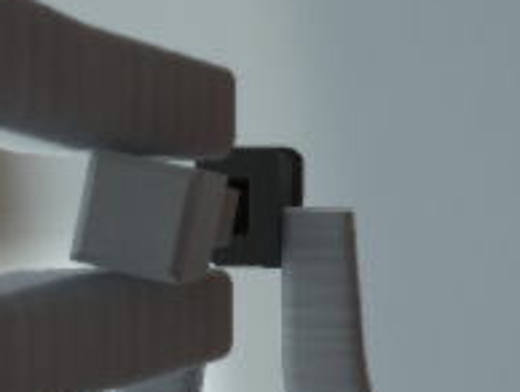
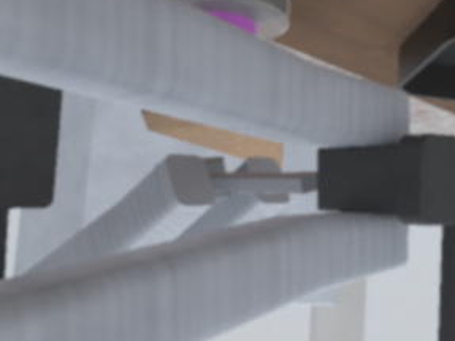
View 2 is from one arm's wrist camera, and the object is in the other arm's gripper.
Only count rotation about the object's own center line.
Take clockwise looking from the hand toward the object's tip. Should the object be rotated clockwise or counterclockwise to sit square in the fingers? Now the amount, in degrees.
counterclockwise, 11.3°
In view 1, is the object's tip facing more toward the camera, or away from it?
away
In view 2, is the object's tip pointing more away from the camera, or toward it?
toward
